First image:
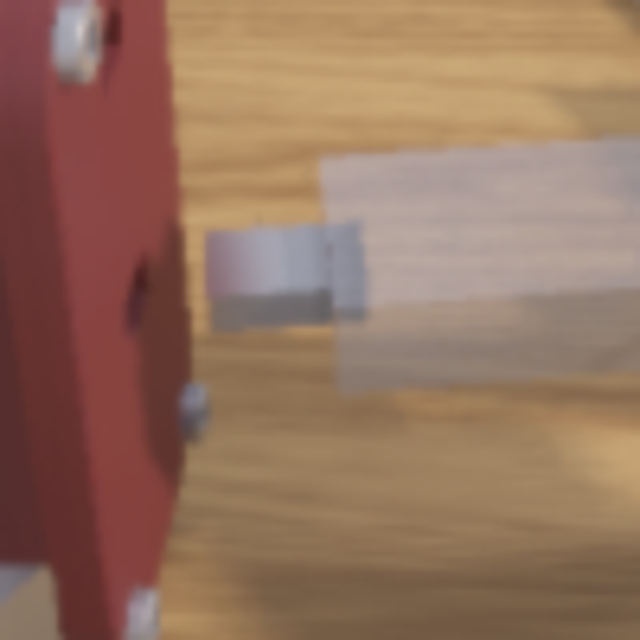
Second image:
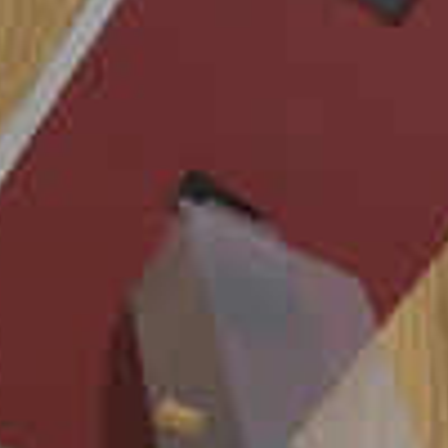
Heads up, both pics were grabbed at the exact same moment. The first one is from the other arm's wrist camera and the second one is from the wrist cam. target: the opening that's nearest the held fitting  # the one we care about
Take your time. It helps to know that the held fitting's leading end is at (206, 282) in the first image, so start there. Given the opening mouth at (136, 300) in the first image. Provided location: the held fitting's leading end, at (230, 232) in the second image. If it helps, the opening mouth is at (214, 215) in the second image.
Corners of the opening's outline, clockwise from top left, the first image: (144, 244), (148, 290), (129, 357), (124, 310)
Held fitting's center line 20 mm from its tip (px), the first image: (450, 265)
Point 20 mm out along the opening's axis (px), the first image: (381, 317)
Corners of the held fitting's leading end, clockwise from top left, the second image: (206, 196), (278, 229), (254, 268), (183, 236)
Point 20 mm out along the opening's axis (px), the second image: (202, 307)
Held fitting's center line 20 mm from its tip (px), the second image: (262, 350)
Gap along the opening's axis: 6 mm
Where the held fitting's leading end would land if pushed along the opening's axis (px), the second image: (233, 208)
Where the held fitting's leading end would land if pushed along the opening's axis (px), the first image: (137, 277)

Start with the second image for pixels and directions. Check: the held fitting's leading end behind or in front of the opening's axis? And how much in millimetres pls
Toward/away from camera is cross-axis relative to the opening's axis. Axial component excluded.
1 mm in front

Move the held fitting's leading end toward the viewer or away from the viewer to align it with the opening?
Away

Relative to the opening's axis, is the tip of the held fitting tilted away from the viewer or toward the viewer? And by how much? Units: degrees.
5° toward

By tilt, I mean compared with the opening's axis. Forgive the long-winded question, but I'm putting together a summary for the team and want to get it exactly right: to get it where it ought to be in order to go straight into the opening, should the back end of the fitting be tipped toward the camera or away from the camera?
Toward

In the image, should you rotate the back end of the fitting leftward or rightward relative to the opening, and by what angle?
Leftward, 11°

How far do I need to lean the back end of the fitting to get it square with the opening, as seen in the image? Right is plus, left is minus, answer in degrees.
-11°

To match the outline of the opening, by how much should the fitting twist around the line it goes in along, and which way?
Clockwise, 5°.

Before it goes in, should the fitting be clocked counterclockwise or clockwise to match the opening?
clockwise

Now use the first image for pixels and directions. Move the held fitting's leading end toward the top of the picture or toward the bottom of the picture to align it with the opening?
Down

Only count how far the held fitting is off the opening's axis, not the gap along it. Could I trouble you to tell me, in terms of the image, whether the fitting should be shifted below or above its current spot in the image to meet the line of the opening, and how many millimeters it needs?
Below, 2 mm
